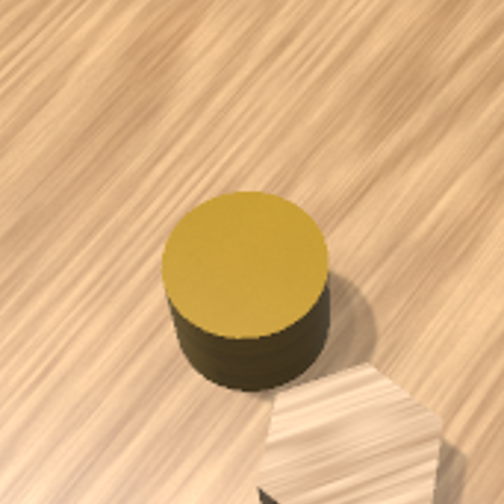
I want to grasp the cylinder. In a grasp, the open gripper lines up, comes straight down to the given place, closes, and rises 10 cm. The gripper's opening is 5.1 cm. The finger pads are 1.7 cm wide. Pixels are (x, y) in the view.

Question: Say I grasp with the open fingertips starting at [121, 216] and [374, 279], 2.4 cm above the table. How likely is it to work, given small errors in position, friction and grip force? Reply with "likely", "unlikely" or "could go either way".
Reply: could go either way
